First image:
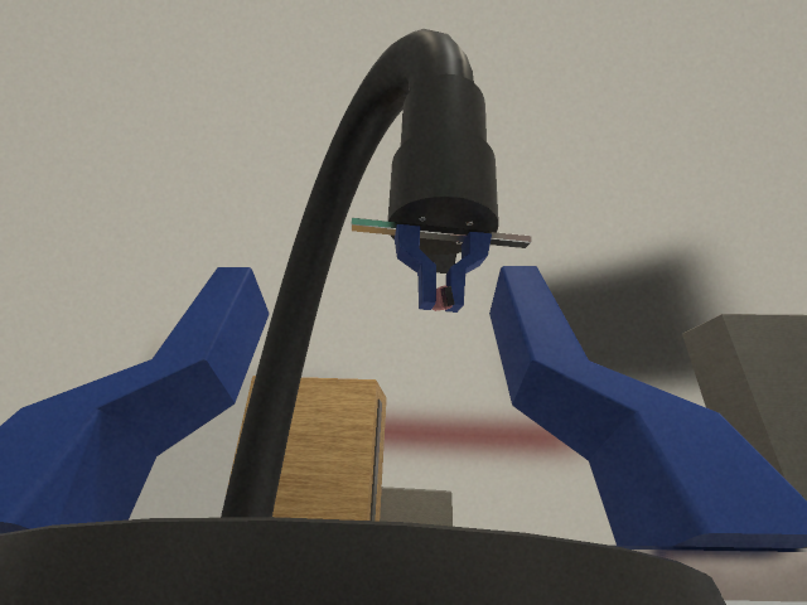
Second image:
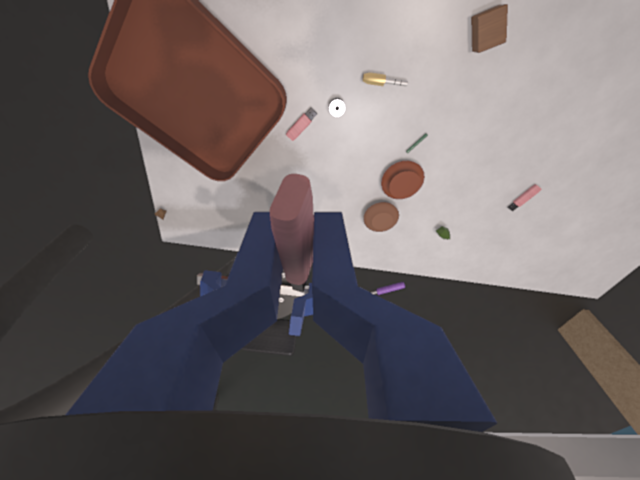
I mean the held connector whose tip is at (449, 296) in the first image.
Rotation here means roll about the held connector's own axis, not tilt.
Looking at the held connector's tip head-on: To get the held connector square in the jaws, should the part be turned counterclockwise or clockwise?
Clockwise
